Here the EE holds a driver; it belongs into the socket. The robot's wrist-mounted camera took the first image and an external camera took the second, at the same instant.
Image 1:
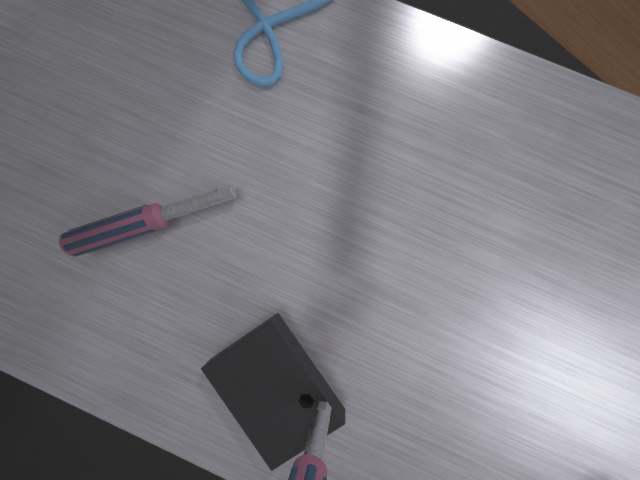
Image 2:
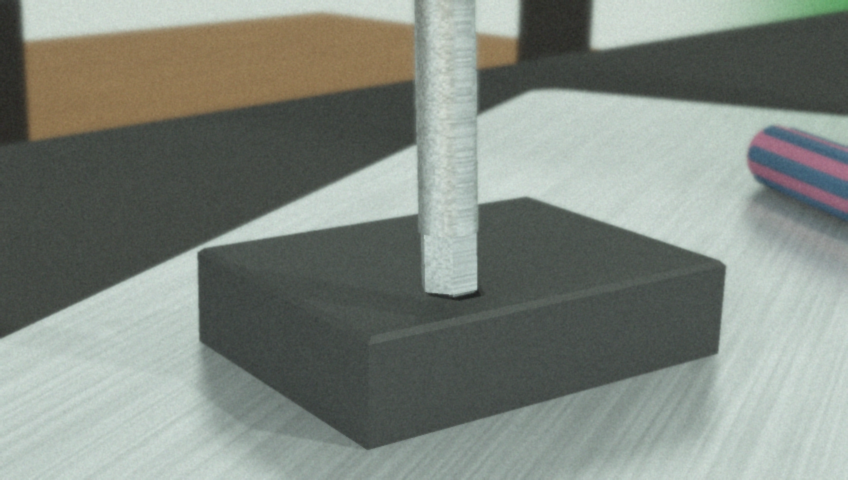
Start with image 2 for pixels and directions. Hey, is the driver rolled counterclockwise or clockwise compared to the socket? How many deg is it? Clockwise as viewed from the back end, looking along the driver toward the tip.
0.6° counterclockwise
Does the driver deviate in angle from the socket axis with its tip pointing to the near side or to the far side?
near side
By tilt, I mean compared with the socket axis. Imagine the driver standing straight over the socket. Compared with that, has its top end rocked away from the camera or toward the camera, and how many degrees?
Away from the camera, 3.5 degrees.
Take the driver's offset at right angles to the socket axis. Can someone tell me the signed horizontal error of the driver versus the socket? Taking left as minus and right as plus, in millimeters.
-0.9 mm
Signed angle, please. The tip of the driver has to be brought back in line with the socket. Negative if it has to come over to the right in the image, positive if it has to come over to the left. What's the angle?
2.7°
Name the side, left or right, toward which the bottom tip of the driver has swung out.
right
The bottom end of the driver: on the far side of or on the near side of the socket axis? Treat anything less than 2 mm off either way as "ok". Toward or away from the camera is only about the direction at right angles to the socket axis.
near side
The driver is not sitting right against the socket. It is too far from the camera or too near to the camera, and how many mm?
Too near to the camera, by 11.7 mm.
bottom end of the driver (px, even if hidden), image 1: x=323, y=407
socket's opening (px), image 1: x=306, y=401
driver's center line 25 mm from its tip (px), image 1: x=318, y=433
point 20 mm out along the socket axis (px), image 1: x=302, y=419
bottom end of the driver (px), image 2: x=449, y=290
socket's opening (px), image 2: x=454, y=290
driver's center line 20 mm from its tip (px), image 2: x=447, y=169
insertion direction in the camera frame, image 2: [-0.03, 0.96, 0.28]
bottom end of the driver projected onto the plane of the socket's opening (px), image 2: x=448, y=312
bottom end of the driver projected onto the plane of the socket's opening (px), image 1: x=324, y=404
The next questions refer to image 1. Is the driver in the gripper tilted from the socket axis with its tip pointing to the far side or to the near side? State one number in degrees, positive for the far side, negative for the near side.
-3.2
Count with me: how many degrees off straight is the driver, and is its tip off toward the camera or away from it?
3.2 degrees, toward the camera.
